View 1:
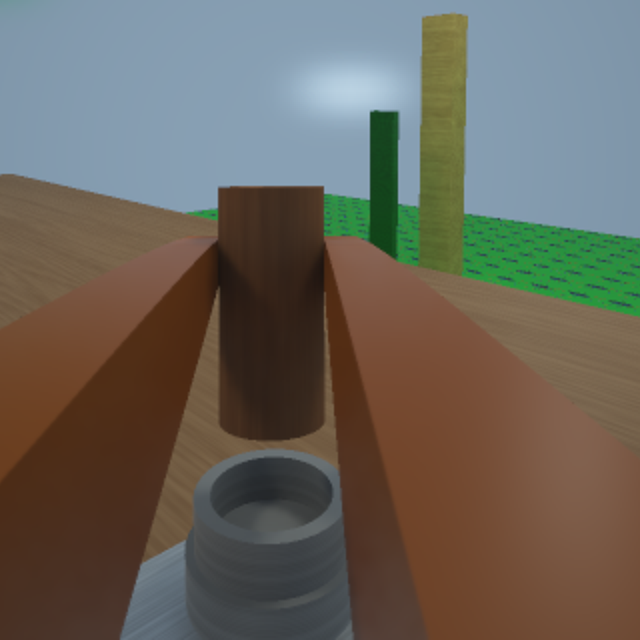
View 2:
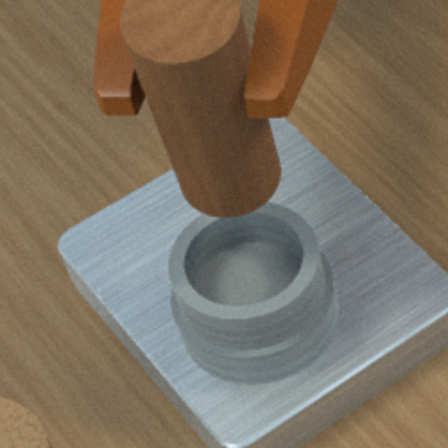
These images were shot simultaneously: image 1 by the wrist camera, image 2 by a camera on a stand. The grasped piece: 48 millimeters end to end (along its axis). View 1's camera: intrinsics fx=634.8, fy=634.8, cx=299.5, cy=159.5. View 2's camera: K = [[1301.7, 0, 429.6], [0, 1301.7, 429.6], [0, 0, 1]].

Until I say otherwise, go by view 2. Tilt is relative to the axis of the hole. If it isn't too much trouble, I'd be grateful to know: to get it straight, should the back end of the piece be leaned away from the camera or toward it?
Away
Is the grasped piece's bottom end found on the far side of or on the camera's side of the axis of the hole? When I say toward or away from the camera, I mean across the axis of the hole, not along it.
Far side
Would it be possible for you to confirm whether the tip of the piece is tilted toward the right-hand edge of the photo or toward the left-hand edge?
It is tilted toward the right-hand edge.
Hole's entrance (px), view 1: (271, 490)
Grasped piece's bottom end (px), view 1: (272, 419)
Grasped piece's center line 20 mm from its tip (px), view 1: (271, 321)
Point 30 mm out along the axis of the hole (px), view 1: (270, 357)
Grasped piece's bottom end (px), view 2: (230, 175)
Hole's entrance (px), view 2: (243, 258)
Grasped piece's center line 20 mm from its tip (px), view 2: (211, 115)
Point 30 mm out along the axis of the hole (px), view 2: (218, 164)
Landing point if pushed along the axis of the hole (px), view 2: (245, 235)
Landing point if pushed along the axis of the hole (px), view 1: (272, 509)
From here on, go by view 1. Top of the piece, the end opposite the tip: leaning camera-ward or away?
Away
